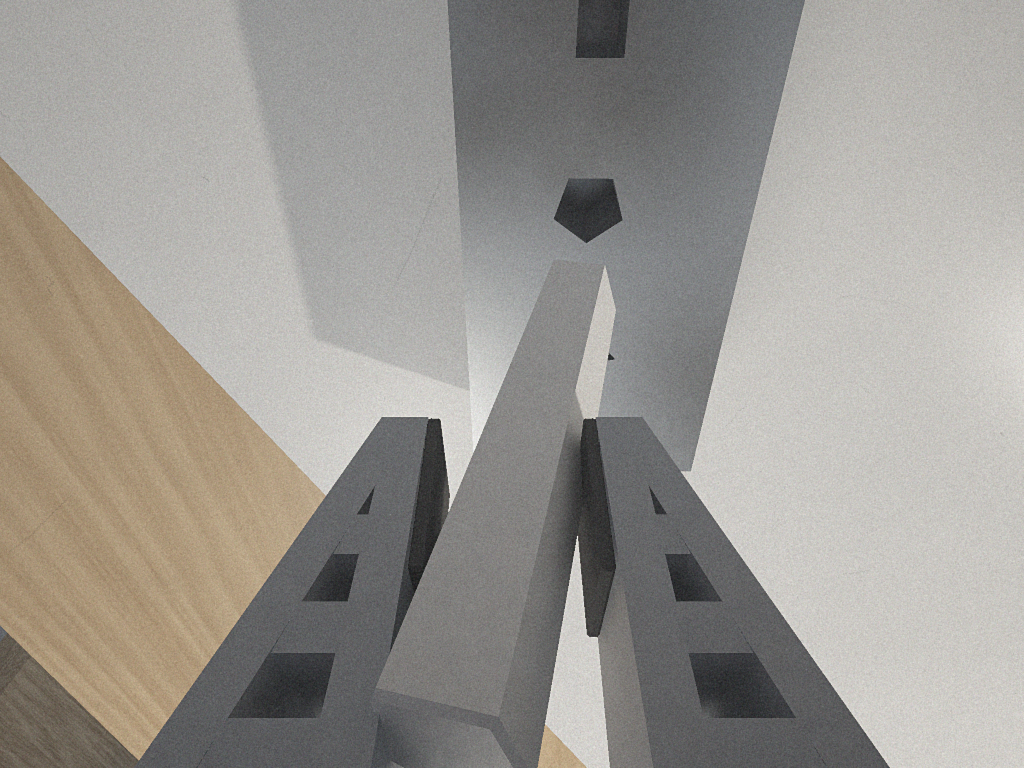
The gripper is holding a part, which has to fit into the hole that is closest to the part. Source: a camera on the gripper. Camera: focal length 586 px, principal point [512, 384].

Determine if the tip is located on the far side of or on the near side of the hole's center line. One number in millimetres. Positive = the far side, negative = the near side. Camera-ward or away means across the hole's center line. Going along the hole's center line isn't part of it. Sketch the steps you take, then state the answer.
Tip at [577, 292], hole at [588, 208]
Gap along the axis ≈ 26.2 mm
Pushed straight in, it lands at [572, 227]
Its miss has a component of 16.2 px to the far side
Scale that way ≈ 5.32 px/mm
Offset = 16.2 / 5.32 = 3.0 mm
Answer: 3.0

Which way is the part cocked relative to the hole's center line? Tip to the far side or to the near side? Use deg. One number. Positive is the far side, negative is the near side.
2

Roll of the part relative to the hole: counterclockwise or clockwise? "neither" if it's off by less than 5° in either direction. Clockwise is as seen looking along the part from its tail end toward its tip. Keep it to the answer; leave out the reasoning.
neither

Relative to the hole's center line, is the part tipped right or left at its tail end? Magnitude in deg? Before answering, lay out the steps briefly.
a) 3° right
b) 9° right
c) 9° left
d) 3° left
Tip at [577, 292]
50 mm back along its center line: [495, 565]
If it were straight, that would be at [598, 582]
The difference has a component of 99.9 px left
At about 12.46 px/mm, that's 99.9 / 12.46 = 8.0 mm
Its tail end leans asin(8.0 / 50) = 9° that way, so its tip points right
Answer: c

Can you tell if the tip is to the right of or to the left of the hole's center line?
left

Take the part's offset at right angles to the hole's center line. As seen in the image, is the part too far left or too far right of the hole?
Too far left

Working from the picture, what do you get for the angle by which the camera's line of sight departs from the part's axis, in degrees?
27°

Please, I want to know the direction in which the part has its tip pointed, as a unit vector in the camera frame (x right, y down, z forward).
[0.22, -0.56, 0.80]
